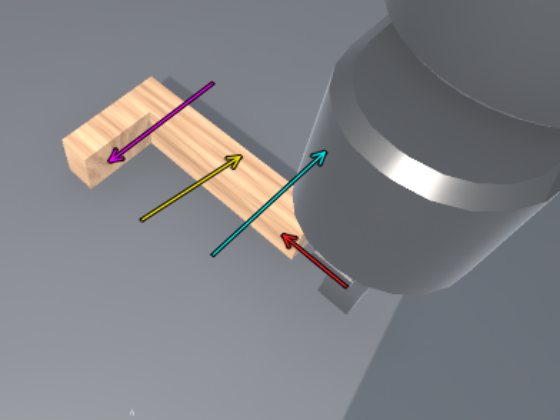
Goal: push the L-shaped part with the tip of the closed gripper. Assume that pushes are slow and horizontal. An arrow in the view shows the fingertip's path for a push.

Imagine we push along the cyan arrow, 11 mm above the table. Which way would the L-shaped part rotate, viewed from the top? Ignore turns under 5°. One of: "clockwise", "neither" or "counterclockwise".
counterclockwise
